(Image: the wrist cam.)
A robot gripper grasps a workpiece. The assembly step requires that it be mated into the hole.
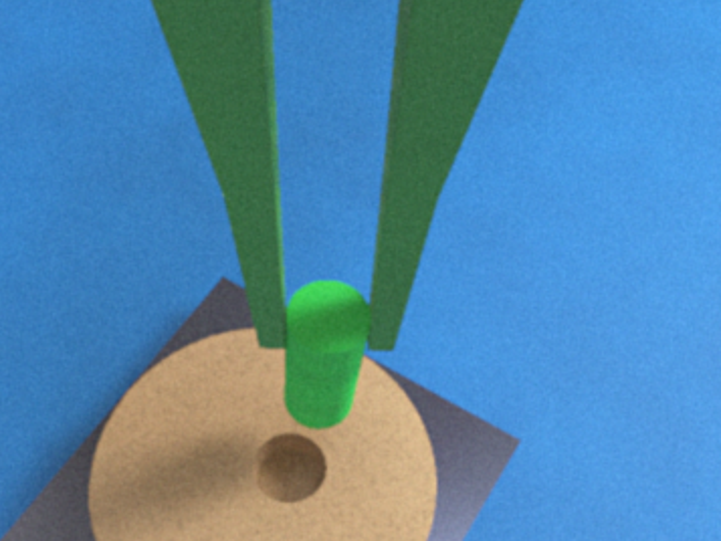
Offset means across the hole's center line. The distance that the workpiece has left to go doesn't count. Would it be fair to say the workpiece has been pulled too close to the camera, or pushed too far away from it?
pushed
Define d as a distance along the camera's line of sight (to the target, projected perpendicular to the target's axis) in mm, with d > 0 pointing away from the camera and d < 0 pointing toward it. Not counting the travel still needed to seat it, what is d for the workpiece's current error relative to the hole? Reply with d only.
12.6
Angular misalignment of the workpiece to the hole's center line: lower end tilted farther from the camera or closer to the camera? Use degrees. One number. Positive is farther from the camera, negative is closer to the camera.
0.6
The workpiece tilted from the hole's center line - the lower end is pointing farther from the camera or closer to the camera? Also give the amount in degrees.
Farther, 0.6°
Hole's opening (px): [289, 467]
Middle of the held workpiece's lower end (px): [318, 397]
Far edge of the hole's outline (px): [288, 433]
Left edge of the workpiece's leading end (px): [283, 398]
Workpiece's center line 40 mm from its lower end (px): [327, 328]
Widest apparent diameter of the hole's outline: 75 px
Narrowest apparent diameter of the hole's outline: 69 px
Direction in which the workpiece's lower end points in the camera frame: [-0.04, 0.40, 0.92]
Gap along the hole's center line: 24.9 mm
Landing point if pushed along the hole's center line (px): [318, 431]
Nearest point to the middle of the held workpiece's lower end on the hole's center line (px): [286, 436]
